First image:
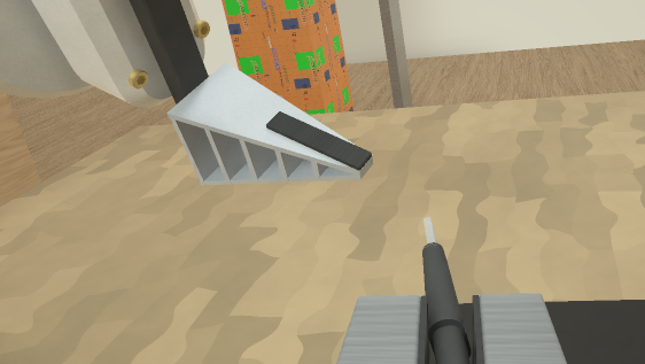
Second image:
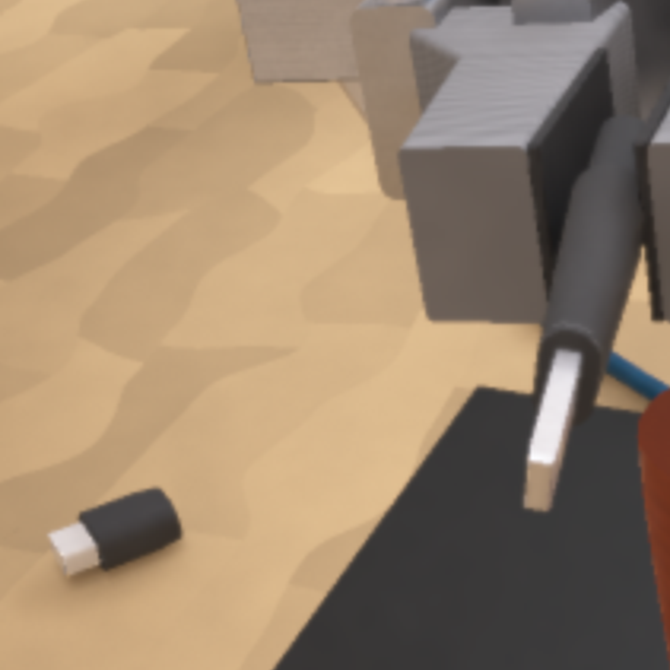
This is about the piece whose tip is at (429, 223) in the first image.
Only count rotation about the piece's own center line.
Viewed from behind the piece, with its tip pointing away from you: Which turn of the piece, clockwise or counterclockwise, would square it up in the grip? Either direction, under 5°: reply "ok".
clockwise
